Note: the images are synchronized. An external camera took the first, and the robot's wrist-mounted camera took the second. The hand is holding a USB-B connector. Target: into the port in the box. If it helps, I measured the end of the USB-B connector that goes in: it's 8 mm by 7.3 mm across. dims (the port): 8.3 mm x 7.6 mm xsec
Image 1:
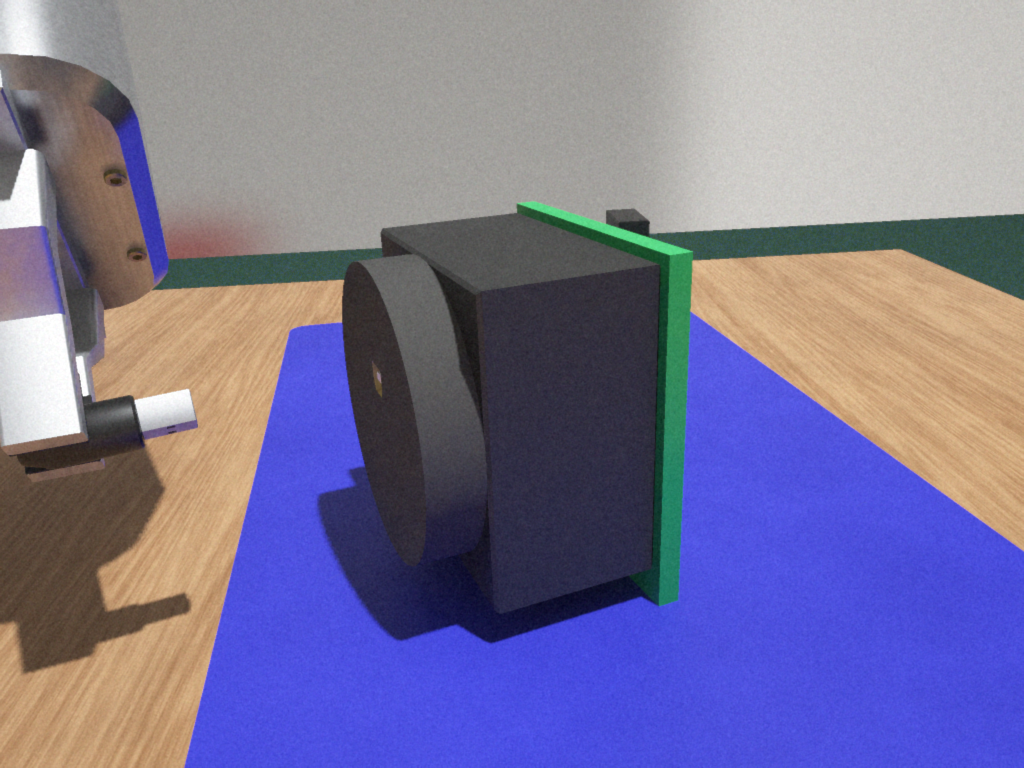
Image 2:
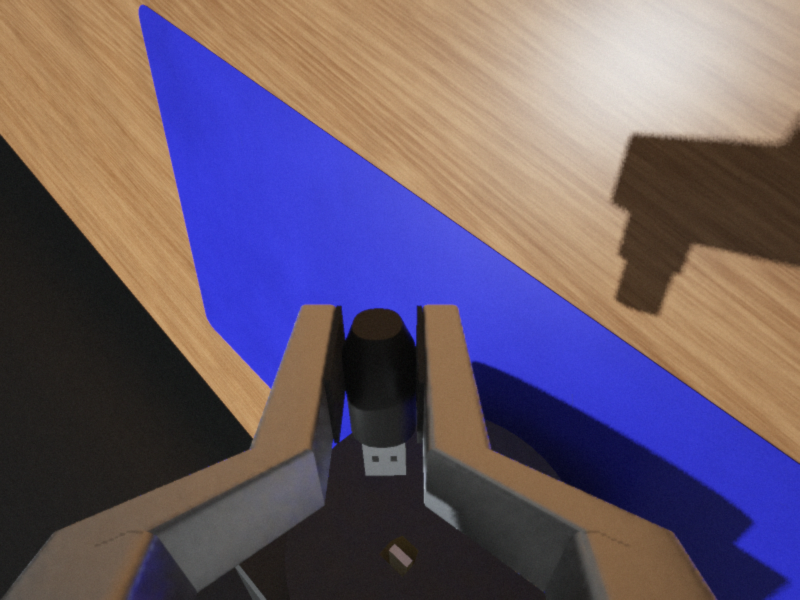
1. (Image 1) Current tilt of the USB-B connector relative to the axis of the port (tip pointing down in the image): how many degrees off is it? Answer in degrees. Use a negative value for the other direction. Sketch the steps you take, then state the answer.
Tip at (194, 409)
20 mm back along its center line: (101, 429)
If it were straight, that would be at (100, 426)
The difference has a component of 3.4 px down in the image
At about 4.45 px/mm, that's 3.4 / 4.45 = 0.8 mm
Its back end leans asin(0.8 / 20) = 2° that way, so its tip points up in the image
Final answer: -2
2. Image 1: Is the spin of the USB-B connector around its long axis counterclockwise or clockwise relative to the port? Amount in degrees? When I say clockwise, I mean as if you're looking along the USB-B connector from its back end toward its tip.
42 degrees counterclockwise
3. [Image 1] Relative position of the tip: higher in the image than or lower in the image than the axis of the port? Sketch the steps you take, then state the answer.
Tip at (194, 409), port at (377, 379)
Gap along the axis ≈ 44.2 mm
Pushed straight in, it lands at (378, 376)
Its miss has a component of 3.0 px up in the image
Scale that way ≈ 3.93 px/mm
Offset = 3.0 / 3.93 = 0.8 mm
Final answer: higher
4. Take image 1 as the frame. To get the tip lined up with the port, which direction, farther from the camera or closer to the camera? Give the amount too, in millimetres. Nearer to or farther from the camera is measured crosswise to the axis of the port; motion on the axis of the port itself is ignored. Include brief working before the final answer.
Image 1: tip at (194, 409), port at (377, 379)
Image 2: tip at (386, 460), port at (400, 554)
Let g be the gap along the axis, d the offset away from image 1's camera, and s the offset downward in image 1
s ≈ -0.8 mm
In image 1 it looks 42.9 mm out along the axis: 0.98 g + 0.2 d = 42.9
In image 2 it looks -2.6 mm across the axis (right is positive): 0.92 d + 0.39 s = -2.6
Solving: g = 44.3 mm, d = -2.5 mm
Final answer: 2.5 mm farther
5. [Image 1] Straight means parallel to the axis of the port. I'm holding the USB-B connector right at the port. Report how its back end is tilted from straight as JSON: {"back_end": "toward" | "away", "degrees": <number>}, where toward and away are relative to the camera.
{"back_end": "toward", "degrees": 2}
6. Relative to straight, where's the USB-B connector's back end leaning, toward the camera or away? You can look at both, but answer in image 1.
It's leaning toward the camera.
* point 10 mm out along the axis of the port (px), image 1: (338, 386)
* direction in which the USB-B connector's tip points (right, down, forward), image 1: [0.90, -0.22, 0.38]
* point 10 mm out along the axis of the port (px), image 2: (400, 536)
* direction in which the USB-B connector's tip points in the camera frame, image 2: [0.02, 0.80, 0.61]
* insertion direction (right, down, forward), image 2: [0.00, 0.77, 0.64]
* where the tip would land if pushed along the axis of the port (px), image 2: (390, 553)
